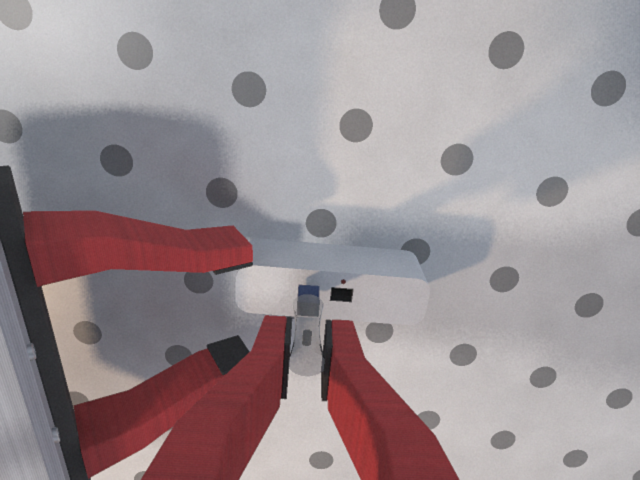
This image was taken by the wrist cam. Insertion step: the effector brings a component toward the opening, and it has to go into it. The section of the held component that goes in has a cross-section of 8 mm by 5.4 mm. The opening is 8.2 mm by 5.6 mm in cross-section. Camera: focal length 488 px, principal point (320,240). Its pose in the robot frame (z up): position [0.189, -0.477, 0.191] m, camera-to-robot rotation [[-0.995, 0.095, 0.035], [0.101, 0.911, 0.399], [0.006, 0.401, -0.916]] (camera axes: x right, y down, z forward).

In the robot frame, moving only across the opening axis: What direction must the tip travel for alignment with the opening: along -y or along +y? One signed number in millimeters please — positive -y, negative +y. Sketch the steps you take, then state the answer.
Move right ≈ 12.7 mm, along [-1.00, 0.07, 0.00]
Move to the far side ≈ 3.5 mm, along [0.07, 1.00, 0.00]
y: 12.7 × 0.07 + 3.5 × 1.0 = 4.4 mm
Answer: -4.4
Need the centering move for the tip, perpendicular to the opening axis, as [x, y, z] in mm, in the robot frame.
[-12.4, 4.3, 0.0]
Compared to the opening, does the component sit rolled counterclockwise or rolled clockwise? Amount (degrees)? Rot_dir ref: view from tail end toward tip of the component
counterclockwise, 1°
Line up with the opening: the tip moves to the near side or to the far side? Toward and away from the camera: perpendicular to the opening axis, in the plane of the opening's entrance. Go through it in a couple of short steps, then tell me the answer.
Tip at (308,291), opening at (341,294)
Gap along the axis ≈ 2.5 mm
Pushed straight in, it lands at (308,287)
Its miss has a component of 7.9 px to the near side
Scale that way ≈ 2.26 px/mm
Offset = 7.9 / 2.26 = 3.5 mm
Answer: far side
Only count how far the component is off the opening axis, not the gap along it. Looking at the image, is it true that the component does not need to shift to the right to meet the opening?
No
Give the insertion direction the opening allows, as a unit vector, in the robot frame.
[0.00, 0.00, -1.00]
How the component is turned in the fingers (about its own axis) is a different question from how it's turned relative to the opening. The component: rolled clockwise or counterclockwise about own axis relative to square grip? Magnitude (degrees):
0°
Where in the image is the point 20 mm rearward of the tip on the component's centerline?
(307,318)
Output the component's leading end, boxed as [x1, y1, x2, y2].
[297, 284, 319, 298]
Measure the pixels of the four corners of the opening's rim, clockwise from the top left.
(331,287), (353,289), (351,301), (330,300)
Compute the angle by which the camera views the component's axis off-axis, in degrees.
28°
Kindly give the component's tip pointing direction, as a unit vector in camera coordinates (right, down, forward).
[-0.01, -0.38, 0.93]
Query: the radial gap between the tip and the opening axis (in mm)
13.2 mm
